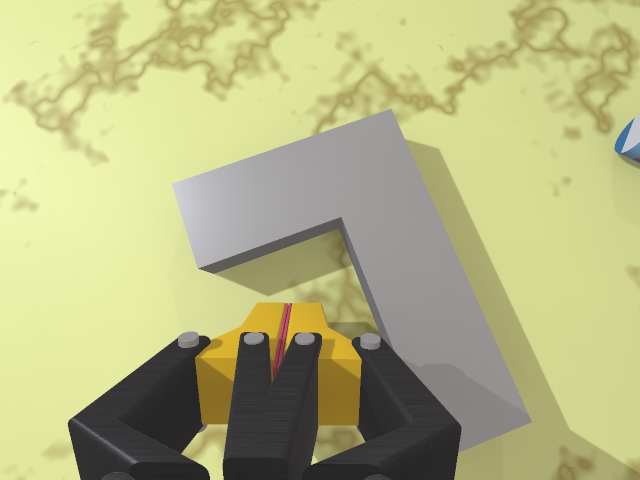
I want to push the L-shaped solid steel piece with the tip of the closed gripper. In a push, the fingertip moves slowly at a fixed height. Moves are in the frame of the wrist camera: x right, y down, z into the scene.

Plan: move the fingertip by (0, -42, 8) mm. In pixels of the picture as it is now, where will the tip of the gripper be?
(293, 194)

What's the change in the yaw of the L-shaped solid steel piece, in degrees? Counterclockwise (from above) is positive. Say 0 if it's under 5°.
-21

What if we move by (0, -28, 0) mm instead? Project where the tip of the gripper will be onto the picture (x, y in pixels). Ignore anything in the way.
(289, 239)
